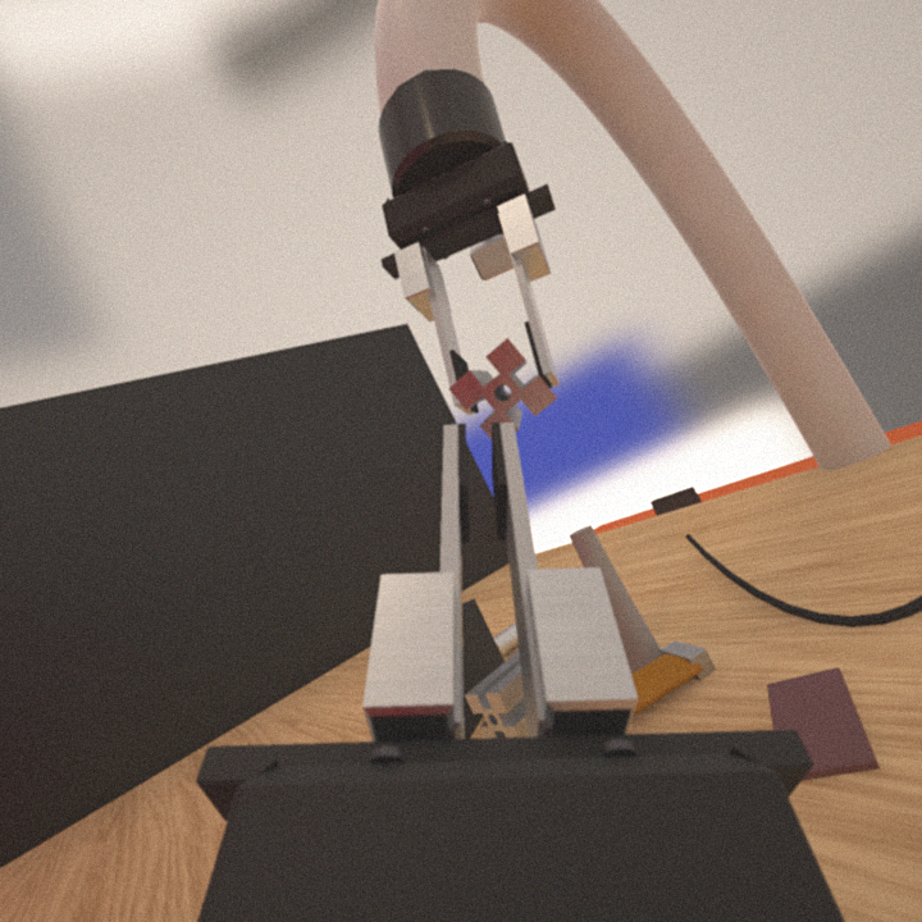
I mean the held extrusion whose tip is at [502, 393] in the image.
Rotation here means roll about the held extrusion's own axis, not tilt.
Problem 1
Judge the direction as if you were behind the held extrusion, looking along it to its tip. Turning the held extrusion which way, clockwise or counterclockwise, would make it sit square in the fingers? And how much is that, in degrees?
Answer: 21° counterclockwise
